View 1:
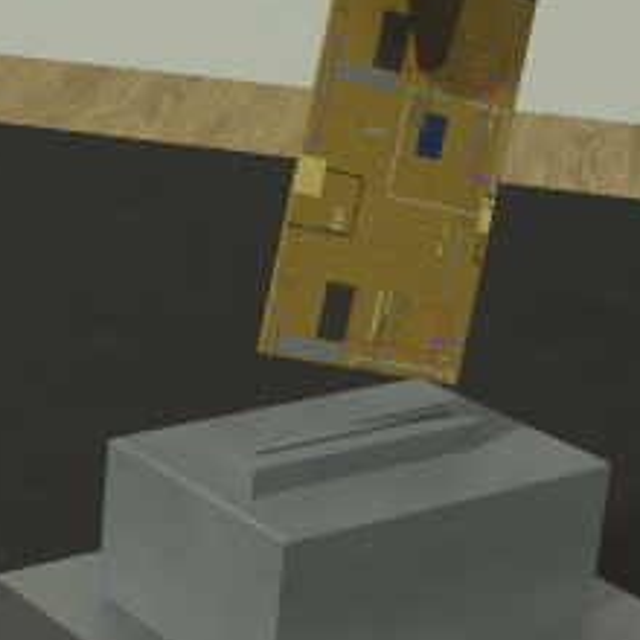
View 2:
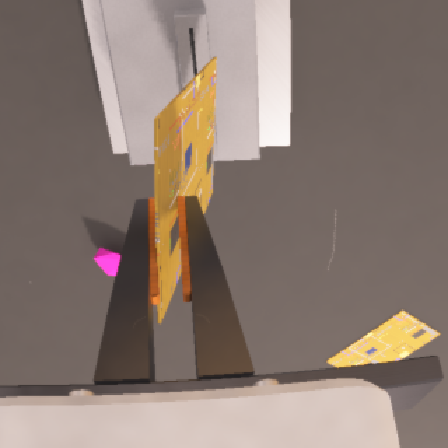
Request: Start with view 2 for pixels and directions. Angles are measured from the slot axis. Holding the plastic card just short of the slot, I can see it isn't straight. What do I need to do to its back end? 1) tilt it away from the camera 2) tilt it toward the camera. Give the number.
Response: 1
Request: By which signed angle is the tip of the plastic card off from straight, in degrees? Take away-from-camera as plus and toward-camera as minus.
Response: +14°
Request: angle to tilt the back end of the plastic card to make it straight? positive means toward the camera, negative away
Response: -14°
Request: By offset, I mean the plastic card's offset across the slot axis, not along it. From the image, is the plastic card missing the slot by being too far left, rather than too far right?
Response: No
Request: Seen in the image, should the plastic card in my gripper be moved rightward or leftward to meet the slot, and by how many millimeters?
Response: Leftward, 7.0 mm
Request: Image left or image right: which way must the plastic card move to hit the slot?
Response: Image left
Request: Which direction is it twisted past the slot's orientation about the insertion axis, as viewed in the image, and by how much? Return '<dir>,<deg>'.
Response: clockwise,4
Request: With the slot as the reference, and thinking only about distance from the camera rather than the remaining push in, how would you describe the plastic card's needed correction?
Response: Closer to the camera
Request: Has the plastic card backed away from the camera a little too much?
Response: Yes
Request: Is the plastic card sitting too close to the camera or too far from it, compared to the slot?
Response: Too far
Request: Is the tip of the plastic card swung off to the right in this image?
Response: Yes.
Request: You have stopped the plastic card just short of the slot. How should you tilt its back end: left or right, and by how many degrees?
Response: Right, 9°
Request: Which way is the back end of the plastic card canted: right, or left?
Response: It's canted left.
